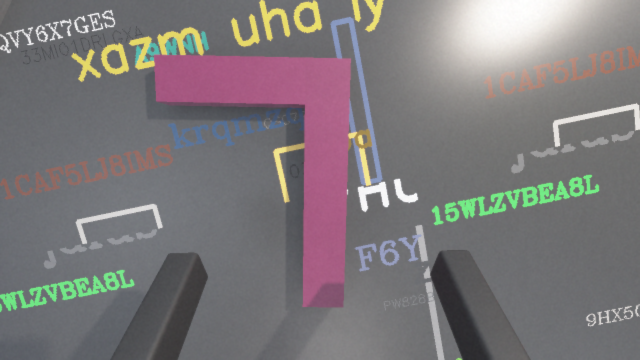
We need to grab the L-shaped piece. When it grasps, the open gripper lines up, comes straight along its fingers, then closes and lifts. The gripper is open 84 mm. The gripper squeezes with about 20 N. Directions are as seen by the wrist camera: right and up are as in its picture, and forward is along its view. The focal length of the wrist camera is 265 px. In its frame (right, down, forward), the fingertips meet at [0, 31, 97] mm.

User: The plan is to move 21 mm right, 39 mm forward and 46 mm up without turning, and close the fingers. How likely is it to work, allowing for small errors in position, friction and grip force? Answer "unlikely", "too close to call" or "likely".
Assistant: likely
